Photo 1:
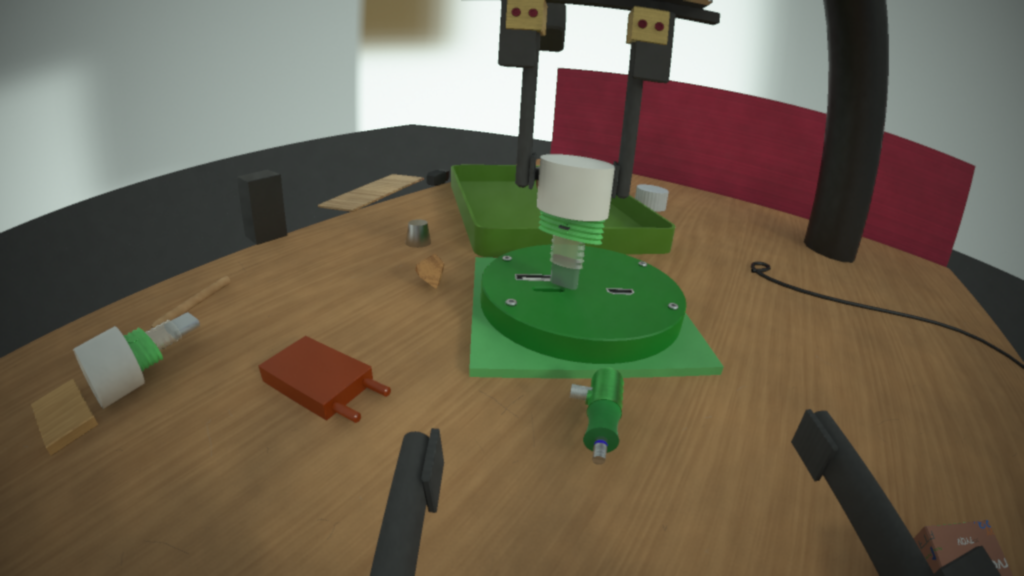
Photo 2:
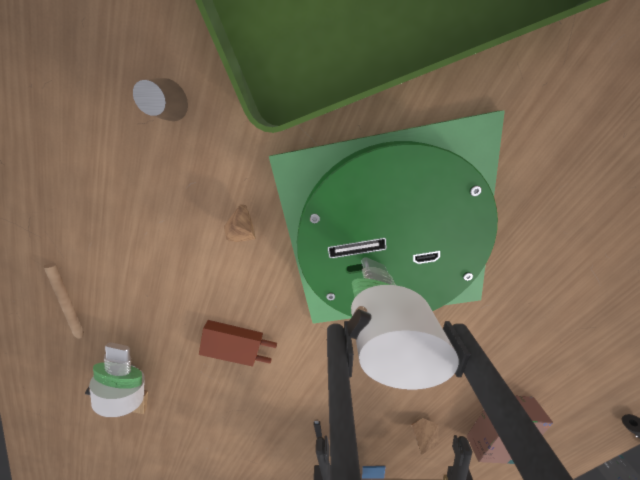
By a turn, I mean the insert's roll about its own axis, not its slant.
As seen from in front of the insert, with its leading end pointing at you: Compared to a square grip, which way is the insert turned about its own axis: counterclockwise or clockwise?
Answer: Counterclockwise

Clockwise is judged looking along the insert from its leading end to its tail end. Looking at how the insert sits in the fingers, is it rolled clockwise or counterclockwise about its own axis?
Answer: Counterclockwise

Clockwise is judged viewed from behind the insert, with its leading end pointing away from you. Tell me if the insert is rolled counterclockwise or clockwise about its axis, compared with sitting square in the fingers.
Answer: Clockwise
